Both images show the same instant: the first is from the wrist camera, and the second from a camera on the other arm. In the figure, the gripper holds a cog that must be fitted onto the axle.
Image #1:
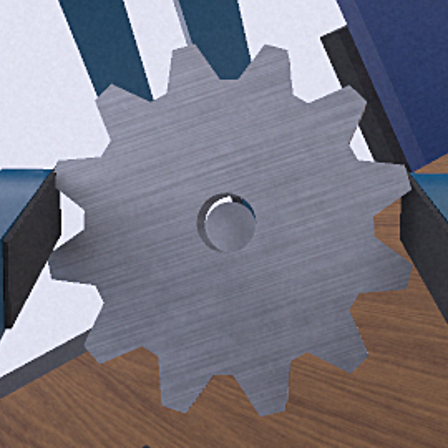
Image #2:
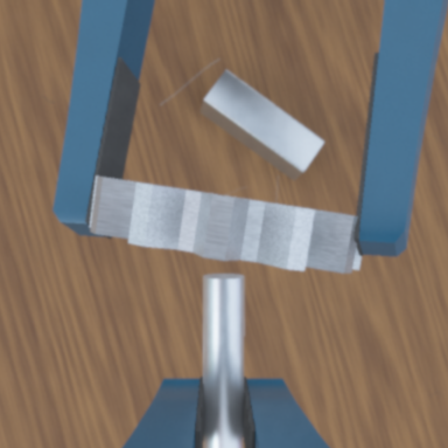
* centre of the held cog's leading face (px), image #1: (232, 224)
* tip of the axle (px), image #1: (230, 227)
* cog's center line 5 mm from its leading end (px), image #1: (229, 223)
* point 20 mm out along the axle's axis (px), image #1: (237, 214)
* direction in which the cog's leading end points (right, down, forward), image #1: [0.12, 0.20, 0.97]
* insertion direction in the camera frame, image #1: [-0.02, 0.26, 0.97]
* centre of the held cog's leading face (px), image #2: (223, 247)
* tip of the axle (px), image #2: (223, 276)
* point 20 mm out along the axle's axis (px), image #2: (223, 163)
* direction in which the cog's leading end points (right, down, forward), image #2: [-0.15, 0.98, 0.12]
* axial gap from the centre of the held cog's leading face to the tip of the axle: 5.2 mm
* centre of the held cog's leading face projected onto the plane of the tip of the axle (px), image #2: (223, 276)
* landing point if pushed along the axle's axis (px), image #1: (230, 227)

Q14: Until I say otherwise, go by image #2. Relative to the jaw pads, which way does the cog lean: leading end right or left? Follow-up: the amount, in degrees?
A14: 6 degrees left

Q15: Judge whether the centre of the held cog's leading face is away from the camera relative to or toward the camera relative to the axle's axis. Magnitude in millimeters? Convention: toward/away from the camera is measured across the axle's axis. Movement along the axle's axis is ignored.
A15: 0.0 mm

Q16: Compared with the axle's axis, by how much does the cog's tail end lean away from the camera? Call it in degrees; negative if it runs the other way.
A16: 1

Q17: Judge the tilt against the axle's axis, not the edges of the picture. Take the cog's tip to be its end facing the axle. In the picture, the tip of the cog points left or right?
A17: left
